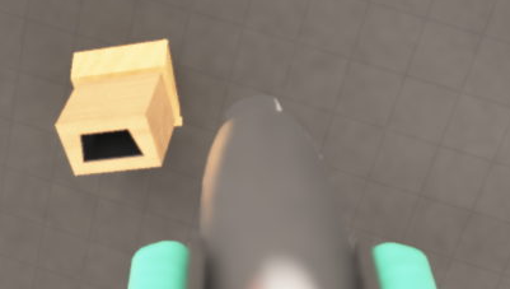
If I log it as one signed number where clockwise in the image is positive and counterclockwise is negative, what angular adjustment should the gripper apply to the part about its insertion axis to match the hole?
3°
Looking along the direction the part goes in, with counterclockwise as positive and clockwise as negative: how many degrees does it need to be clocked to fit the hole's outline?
-3°
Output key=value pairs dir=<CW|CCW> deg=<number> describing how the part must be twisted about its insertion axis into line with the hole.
dir=CW deg=3
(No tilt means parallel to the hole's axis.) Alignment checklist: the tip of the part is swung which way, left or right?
left
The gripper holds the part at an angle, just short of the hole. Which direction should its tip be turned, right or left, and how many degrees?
Right, 8 degrees
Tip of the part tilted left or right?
Left
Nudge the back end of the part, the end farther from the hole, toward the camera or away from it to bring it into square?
Away from it
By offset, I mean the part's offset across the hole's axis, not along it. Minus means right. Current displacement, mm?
-21 mm
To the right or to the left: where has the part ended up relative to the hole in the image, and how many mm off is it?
To the right, 21 mm
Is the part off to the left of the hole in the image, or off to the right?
It's off to the right.
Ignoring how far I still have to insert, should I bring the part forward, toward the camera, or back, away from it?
I should bring it back.
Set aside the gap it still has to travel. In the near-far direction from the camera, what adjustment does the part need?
Move it farther from the camera.
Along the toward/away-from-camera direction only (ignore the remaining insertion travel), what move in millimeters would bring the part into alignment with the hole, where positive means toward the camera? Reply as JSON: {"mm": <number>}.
{"mm": -17}
